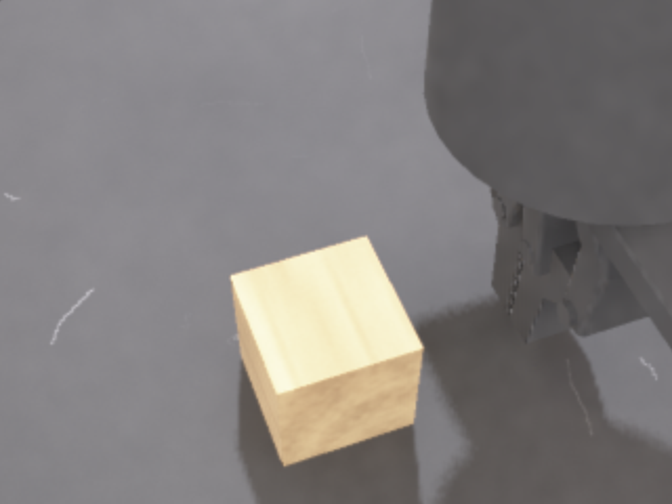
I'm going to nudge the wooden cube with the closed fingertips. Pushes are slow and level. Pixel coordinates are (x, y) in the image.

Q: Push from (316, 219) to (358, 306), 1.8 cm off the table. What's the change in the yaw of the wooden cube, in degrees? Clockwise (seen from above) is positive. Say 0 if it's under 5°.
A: 16
